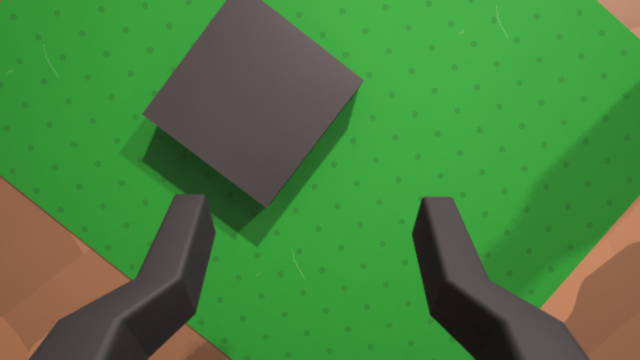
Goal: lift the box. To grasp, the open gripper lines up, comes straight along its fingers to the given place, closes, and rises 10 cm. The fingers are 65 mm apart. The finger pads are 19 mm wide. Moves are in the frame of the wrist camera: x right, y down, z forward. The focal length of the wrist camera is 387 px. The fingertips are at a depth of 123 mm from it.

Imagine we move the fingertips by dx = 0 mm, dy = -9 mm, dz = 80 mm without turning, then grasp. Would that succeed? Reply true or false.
false

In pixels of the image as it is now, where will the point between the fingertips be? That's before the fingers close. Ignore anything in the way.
[315, 184]

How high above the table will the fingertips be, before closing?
15 mm

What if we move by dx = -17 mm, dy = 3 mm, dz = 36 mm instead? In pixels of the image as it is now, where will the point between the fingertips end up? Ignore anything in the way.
[272, 216]

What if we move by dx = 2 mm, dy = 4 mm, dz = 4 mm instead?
[321, 226]

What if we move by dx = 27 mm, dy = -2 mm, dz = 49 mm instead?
[376, 201]
